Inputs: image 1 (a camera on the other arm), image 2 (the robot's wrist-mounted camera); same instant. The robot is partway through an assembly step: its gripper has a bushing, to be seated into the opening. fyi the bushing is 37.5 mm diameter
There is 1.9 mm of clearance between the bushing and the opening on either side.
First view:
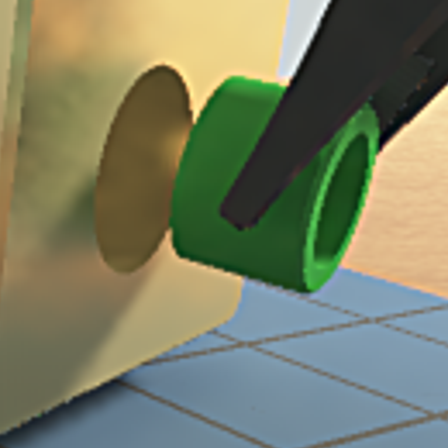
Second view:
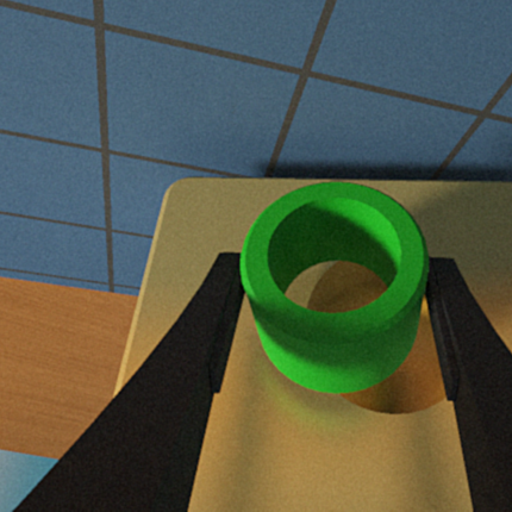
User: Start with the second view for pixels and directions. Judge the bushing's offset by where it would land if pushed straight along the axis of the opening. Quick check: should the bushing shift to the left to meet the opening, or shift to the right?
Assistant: It should shift to the right.
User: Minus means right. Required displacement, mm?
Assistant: -12.5 mm
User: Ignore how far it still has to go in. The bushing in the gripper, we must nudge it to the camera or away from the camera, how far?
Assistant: Away from the camera, 1.9 mm.
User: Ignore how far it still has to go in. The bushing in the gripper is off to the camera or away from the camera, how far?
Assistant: To the camera, 1.9 mm.
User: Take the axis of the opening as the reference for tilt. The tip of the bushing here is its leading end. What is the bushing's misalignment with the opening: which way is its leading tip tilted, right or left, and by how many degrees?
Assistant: Right, 2.4 degrees
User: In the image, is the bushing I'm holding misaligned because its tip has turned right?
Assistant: Yes
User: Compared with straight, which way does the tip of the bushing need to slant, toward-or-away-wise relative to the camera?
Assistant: Away from the camera
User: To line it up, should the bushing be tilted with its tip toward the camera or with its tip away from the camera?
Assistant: Tilt it 4.0° with its tip away from the camera.
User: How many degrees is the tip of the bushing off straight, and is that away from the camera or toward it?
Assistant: 4.0°, toward the camera
